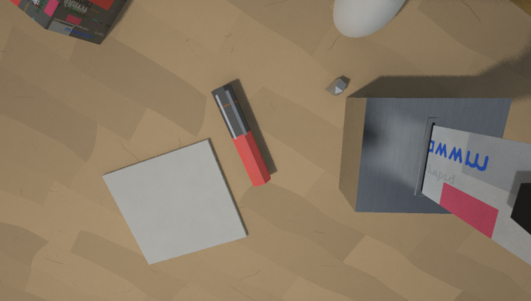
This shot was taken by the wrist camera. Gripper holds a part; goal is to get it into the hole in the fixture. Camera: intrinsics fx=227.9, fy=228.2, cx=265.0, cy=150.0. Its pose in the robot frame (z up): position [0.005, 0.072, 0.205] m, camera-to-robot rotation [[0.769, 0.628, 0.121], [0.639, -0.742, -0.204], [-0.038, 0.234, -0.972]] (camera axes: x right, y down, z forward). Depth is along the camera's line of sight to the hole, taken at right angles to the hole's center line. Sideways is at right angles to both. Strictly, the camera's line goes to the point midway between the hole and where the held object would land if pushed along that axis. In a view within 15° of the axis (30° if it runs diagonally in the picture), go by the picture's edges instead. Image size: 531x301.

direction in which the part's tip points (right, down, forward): [0.04, -0.24, 0.97]
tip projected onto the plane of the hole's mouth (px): (426, 159)
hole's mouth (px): (427, 158)
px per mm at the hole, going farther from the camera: 1.2
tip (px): (427, 160)
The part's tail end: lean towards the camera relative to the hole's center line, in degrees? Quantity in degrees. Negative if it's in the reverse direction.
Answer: 0
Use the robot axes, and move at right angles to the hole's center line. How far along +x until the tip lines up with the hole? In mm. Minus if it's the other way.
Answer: -0.1
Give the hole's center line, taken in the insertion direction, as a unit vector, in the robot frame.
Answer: [0.00, 0.00, -1.00]
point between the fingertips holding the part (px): (527, 200)
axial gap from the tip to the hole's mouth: 1.8 mm
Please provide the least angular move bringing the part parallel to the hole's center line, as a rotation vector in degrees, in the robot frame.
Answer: [0, 0, 0]
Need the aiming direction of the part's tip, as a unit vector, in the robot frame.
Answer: [0.00, 0.00, -1.00]
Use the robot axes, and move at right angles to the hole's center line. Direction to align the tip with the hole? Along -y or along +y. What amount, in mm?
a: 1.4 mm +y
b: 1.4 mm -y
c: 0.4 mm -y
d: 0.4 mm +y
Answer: a
